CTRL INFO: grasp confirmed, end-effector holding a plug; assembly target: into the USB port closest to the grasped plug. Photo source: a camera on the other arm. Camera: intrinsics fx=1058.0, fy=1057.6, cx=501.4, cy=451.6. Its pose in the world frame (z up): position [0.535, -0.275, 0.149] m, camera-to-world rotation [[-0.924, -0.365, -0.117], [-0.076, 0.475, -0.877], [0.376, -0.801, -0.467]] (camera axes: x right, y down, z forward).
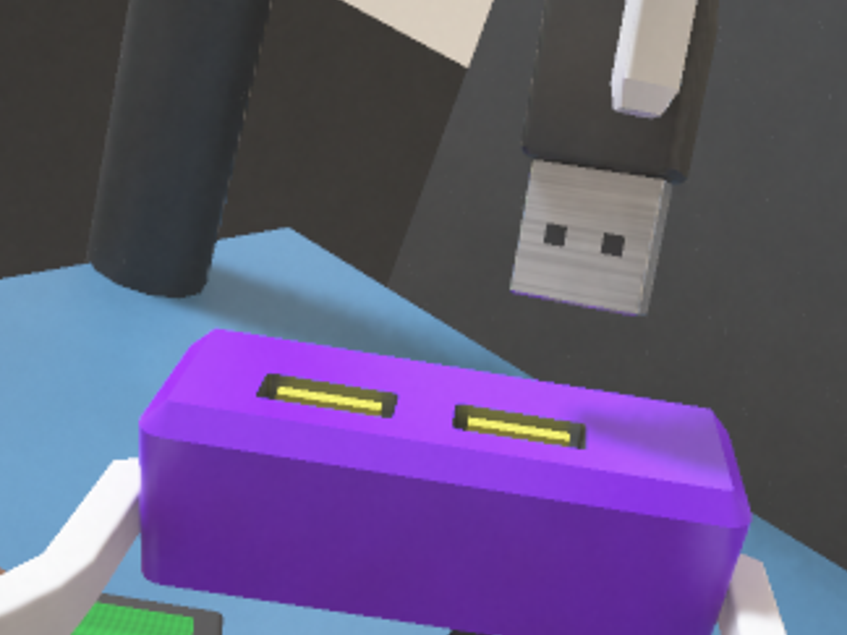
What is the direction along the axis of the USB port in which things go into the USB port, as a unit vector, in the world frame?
[-0.22, -0.03, -0.97]
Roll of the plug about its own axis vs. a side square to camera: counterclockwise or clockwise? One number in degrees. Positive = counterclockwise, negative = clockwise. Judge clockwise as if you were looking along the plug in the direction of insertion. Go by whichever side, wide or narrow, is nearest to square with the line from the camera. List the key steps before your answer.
Across its leading end, its midline runs from (515, 292) to (642, 316)
Square to the camera, that would run from (512, 292) to (643, 316)
So it's rolled about 14° clockwise
Answer: -14
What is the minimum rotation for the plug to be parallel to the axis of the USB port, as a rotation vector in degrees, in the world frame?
[-19, 0, 4]
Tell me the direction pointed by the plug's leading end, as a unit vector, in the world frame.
[-0.22, 0.30, -0.93]
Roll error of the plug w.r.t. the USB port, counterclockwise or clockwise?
Clockwise
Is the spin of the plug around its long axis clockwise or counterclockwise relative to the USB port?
Clockwise
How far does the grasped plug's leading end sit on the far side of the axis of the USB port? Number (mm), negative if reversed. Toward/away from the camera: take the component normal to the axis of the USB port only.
4.5
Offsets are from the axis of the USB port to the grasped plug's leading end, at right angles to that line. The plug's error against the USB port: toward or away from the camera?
Away
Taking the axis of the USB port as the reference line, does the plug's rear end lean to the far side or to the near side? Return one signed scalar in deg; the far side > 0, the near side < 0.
20
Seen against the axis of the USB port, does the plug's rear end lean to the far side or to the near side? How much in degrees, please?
Far side, 20°
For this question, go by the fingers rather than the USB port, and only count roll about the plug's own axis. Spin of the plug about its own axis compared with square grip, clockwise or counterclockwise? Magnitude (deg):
Clockwise, 28°
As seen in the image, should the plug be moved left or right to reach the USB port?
Left
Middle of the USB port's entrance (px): (520, 426)
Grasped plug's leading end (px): (578, 304)
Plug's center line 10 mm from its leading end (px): (599, 192)
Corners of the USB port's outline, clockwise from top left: (455, 402), (586, 423), (587, 450), (451, 428)
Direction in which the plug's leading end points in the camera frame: [-0.17, 0.97, 0.19]
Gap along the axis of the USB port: 11.0 mm
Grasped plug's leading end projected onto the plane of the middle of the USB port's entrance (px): (555, 410)
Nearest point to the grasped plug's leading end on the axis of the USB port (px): (541, 317)
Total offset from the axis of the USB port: 5.4 mm
